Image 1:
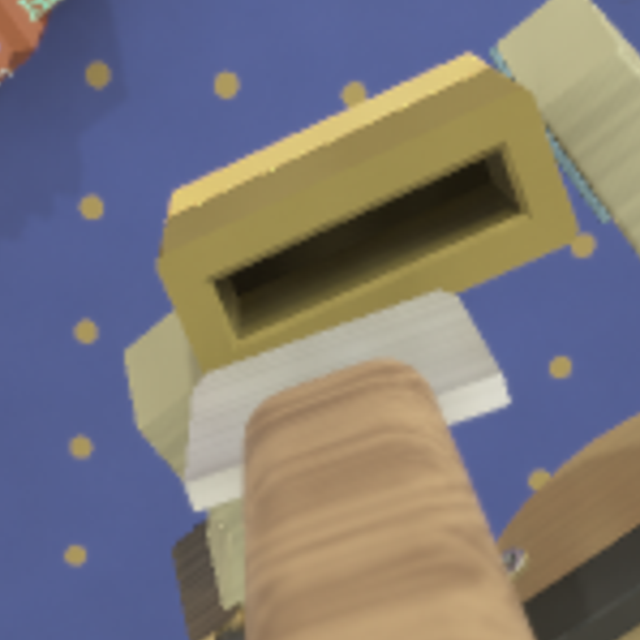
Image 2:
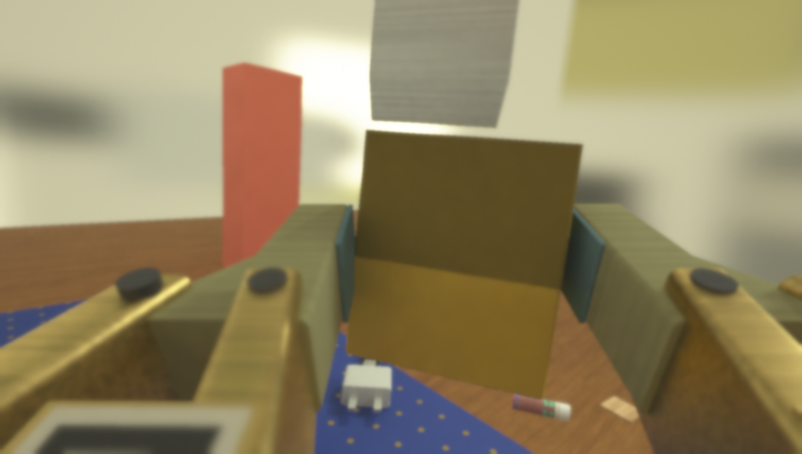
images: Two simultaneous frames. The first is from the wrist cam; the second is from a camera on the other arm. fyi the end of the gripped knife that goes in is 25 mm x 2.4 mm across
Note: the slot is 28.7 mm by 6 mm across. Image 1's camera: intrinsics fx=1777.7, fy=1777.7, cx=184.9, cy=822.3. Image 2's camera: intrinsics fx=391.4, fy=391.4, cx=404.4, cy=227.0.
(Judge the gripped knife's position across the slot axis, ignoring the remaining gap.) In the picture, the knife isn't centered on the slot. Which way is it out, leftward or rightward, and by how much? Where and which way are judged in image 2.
Leftward, 7.5 mm
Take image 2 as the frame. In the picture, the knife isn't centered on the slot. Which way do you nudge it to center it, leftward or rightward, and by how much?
Rightward, 7.5 mm
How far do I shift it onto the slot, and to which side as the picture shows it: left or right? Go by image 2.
7.5 mm to the right
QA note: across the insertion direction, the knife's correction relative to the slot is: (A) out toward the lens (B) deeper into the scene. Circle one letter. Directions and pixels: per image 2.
B
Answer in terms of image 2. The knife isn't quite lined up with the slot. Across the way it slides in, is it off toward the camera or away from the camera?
toward
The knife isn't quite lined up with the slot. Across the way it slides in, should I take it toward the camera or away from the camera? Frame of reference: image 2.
away
